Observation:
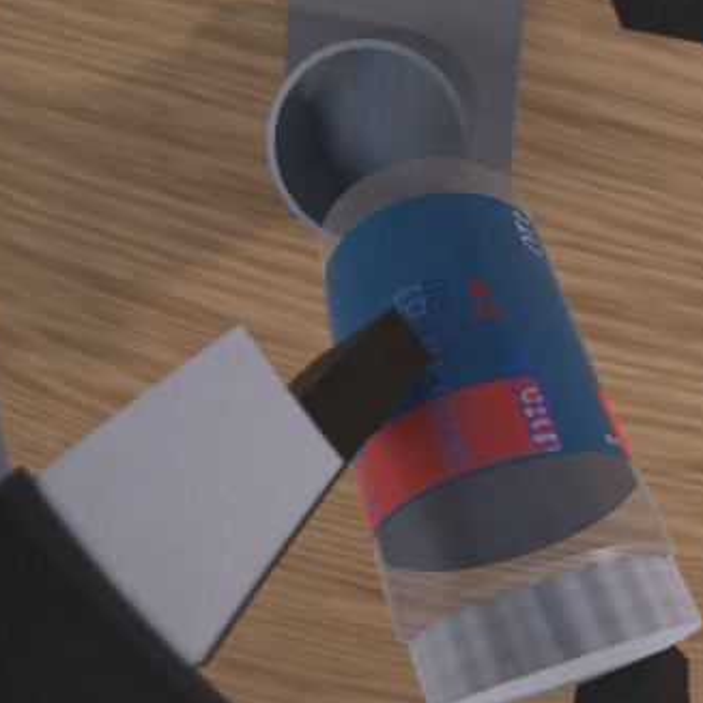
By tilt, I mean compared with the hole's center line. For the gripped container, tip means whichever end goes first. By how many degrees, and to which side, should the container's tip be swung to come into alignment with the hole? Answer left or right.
14.0 degrees, right
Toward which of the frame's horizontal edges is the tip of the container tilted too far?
Toward the top edge
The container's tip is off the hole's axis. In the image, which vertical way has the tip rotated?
Up
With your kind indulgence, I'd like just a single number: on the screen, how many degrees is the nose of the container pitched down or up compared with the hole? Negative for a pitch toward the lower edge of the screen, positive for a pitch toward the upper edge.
+27.0°
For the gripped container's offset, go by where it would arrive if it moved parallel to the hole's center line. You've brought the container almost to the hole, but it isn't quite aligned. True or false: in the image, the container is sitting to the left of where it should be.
False
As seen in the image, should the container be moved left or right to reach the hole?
Left
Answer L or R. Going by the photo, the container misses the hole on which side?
R
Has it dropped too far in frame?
Yes
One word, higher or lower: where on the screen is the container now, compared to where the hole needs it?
lower
